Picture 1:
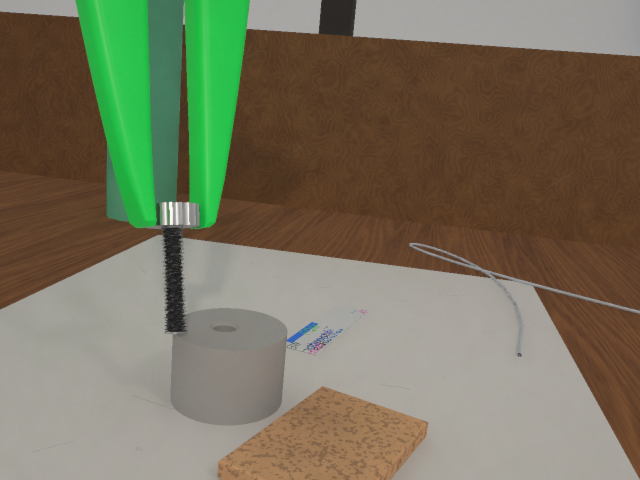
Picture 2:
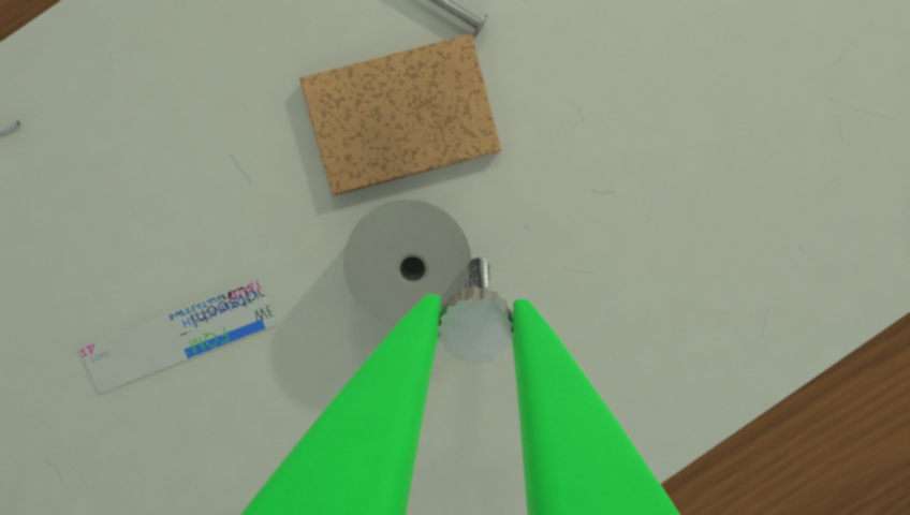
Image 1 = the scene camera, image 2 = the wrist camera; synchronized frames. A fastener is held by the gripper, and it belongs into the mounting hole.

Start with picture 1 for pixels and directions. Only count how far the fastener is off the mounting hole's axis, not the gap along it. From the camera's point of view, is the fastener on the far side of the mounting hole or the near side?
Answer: The near side
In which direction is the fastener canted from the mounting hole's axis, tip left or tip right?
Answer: Right
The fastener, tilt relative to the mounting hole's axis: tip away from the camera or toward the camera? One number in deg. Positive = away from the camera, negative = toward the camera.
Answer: -17
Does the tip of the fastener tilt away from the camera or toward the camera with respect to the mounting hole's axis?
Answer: Toward
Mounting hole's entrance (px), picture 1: (224, 326)
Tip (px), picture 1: (175, 332)
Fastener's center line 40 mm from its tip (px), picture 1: (172, 217)
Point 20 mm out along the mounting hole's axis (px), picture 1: (227, 275)
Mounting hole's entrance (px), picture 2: (412, 269)
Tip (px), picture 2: (478, 268)
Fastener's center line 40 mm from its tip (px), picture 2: (475, 324)
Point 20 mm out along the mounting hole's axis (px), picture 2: (410, 275)
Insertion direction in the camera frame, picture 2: [-0.05, -0.07, 1.00]
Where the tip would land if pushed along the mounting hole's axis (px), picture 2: (477, 267)
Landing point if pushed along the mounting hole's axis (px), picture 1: (175, 339)
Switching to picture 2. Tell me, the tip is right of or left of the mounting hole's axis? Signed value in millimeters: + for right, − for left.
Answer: 21.6
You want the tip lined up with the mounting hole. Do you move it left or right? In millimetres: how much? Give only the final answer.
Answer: Left, 21.6 mm
